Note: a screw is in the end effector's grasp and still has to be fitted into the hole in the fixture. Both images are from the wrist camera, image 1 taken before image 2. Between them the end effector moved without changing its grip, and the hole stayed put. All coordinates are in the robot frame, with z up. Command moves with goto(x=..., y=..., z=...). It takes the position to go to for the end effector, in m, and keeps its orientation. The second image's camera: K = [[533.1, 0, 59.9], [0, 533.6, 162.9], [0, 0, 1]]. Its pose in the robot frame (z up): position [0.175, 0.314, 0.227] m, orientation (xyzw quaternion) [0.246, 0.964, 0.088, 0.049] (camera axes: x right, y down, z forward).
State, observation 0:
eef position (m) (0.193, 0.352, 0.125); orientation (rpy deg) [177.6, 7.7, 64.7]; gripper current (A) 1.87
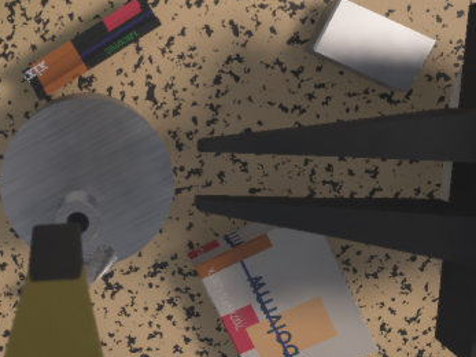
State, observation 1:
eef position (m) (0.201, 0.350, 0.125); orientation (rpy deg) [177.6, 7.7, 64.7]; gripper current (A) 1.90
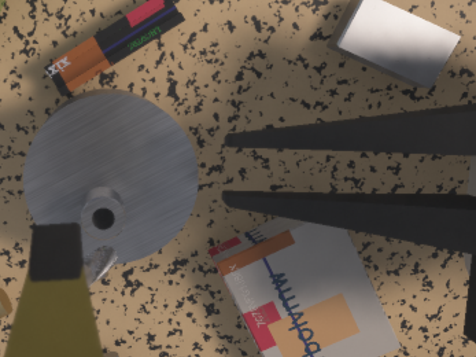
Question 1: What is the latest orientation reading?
[177.6, 7.7, 64.7]
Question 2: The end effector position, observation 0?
(0.193, 0.352, 0.125)
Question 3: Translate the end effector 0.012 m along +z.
goto(x=0.201, y=0.350, z=0.137)
